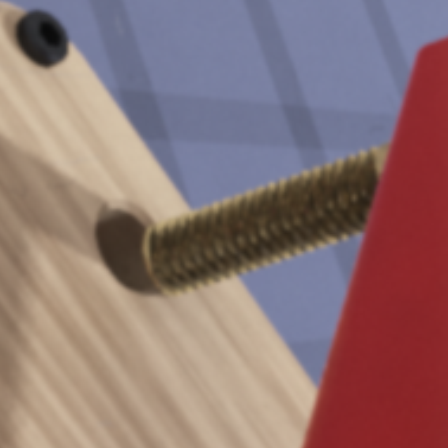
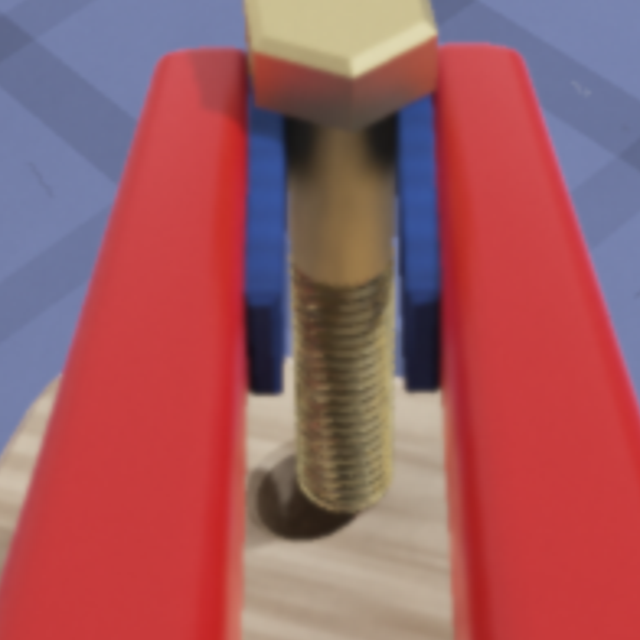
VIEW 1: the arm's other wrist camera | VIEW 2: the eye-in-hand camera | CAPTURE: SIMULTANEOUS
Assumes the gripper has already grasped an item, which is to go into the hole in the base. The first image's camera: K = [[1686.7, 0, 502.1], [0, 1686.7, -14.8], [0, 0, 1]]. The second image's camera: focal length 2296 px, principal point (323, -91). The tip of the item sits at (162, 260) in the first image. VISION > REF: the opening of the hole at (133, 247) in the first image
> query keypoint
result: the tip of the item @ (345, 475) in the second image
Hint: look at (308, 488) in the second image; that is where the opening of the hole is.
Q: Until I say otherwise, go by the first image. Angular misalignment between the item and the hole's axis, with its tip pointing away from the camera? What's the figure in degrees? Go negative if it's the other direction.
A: -7

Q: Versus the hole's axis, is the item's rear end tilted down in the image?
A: yes

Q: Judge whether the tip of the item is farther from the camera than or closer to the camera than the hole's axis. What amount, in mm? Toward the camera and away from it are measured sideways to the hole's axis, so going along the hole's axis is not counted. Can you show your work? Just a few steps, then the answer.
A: The first image: tip at (162, 260), hole at (133, 247)
The second image: tip at (345, 475), hole at (308, 488)
Let g be the gap along the axis, d the offset away from the first image's camera, and s the offset downward in the first image
s ≈ 2.0 mm
In the first image it looks 1.4 mm out along the axis: 0.8 g + 0.6 d - 0.01 s = 1.4
In the second image it looks 2.4 mm across the axis (right is positive): 0.77 d + 0.64 s = 2.4
Solving: g = 0.7 mm, d = 1.5 mm
=> farther, 1.5 mm

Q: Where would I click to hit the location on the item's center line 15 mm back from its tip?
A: (334, 202)

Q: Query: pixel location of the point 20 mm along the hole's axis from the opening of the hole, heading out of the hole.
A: (335, 133)

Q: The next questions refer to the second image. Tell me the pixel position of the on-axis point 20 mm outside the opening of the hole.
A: (230, 271)

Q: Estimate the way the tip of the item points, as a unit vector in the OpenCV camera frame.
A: [0.01, 0.79, 0.61]

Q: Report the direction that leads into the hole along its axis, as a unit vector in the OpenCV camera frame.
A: [0.22, 0.77, 0.61]

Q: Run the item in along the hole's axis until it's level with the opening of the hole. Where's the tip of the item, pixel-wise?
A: (347, 482)

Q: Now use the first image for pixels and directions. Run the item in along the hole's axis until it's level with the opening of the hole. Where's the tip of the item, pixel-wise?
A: (156, 264)

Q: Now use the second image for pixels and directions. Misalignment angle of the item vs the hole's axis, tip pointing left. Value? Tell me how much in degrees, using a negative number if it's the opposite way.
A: 11

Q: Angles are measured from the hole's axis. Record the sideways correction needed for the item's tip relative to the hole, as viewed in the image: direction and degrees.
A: Right, 11°
